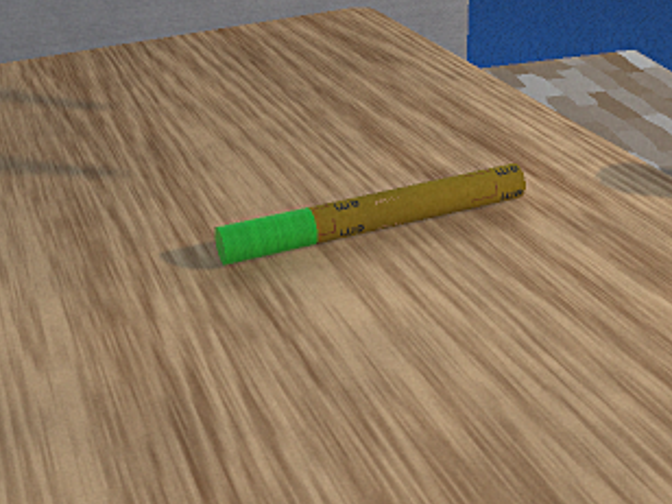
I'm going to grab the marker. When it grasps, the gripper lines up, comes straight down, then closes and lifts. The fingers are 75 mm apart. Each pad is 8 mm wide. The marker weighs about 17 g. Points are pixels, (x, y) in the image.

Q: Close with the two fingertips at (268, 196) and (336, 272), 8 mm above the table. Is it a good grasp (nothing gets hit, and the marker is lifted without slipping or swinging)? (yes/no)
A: yes
